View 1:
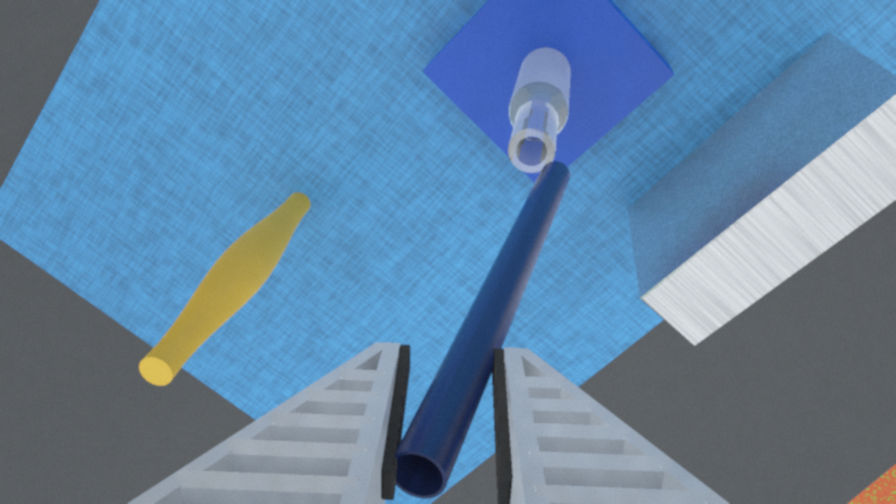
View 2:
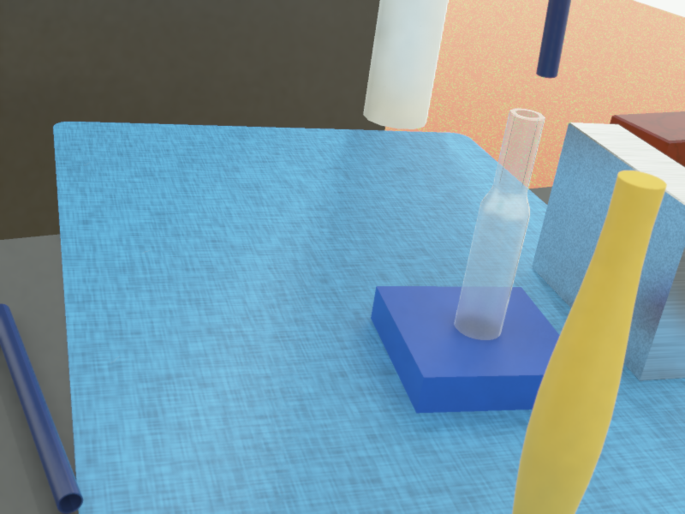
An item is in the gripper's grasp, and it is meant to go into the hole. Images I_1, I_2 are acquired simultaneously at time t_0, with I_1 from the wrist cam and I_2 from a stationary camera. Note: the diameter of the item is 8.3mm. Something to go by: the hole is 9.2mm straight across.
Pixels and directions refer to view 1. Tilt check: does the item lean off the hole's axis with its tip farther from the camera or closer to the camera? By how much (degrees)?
1° farther
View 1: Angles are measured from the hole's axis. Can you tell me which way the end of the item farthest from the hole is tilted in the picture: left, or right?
Left
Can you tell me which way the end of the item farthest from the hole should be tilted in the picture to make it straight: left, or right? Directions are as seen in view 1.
Right
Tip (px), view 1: (555, 175)
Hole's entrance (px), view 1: (531, 151)
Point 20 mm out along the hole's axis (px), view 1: (527, 175)
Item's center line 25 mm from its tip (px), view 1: (540, 208)
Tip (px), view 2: (546, 74)
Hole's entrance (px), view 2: (527, 113)
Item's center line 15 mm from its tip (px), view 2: (553, 36)
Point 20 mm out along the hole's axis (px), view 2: (539, 63)
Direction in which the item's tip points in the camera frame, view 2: [-0.05, 0.85, 0.53]
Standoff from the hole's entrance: 15 mm
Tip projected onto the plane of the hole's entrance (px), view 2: (537, 111)
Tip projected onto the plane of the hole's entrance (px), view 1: (557, 157)
